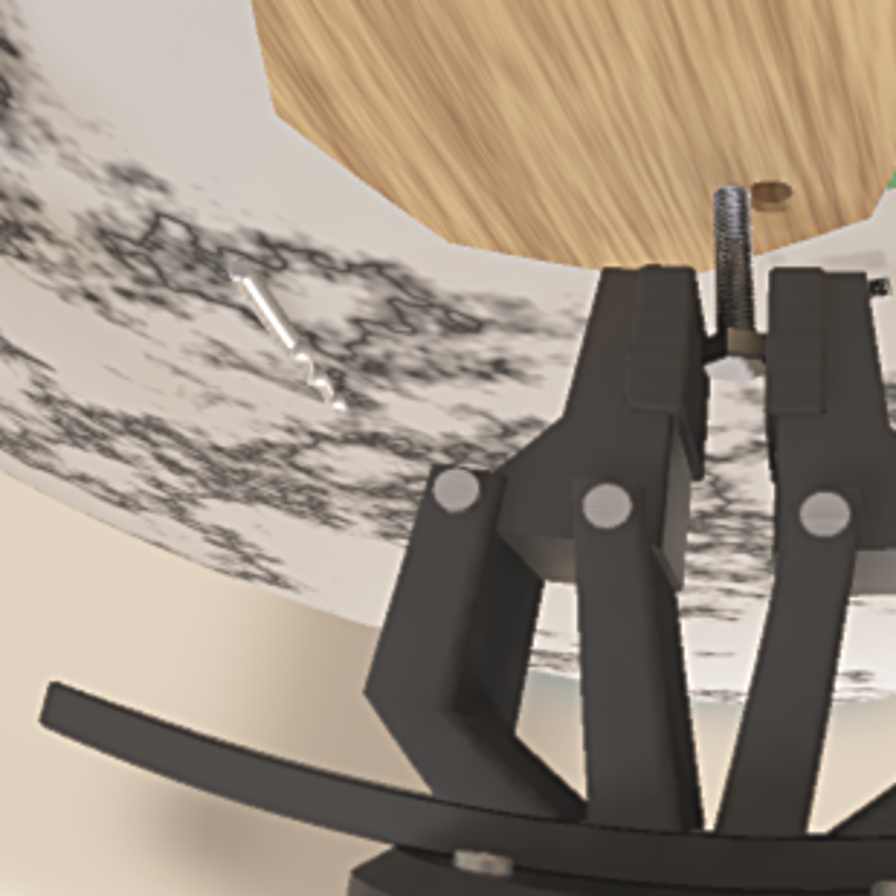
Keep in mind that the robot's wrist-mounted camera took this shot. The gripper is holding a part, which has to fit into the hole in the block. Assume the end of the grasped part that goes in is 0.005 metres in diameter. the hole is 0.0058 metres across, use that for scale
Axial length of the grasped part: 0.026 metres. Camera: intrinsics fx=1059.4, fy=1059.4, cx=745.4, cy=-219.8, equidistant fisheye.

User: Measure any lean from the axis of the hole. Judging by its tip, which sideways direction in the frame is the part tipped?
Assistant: Left
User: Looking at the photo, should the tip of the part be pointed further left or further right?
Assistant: It should be pointed further right.
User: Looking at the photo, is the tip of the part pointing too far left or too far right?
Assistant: It's pointing too far left.
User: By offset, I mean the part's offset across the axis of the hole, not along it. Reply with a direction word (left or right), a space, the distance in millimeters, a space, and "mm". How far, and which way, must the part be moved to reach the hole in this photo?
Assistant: right 5 mm
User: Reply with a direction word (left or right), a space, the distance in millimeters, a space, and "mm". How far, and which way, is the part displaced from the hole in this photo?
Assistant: left 5 mm
